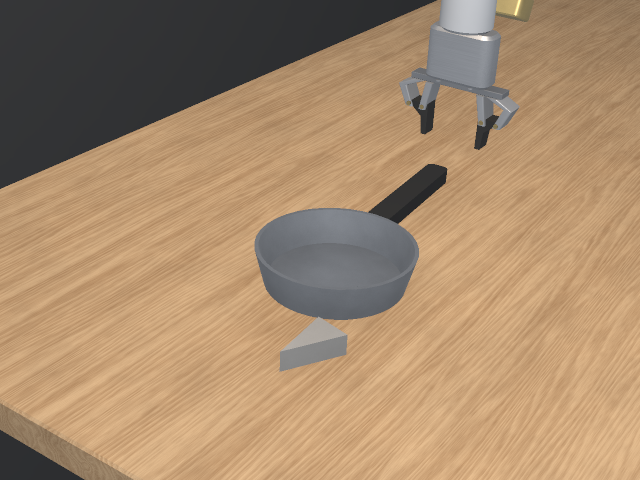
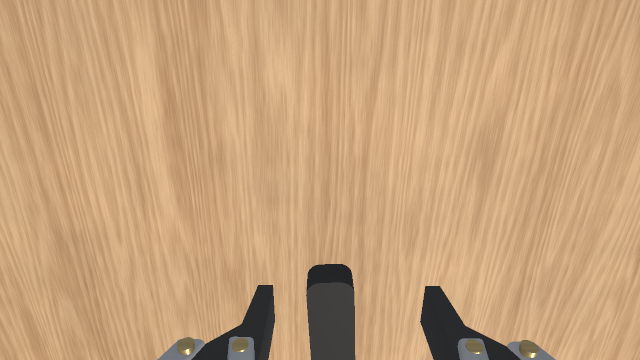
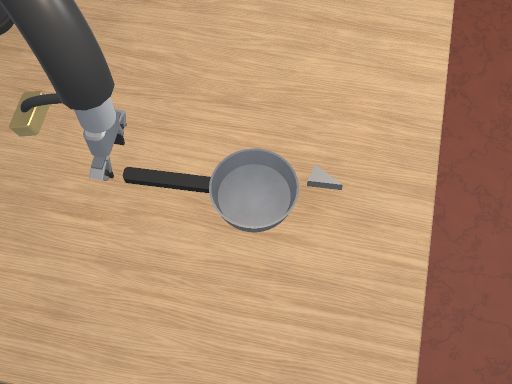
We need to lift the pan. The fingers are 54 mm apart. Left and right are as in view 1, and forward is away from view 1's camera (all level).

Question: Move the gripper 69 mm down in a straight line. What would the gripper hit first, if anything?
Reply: The table
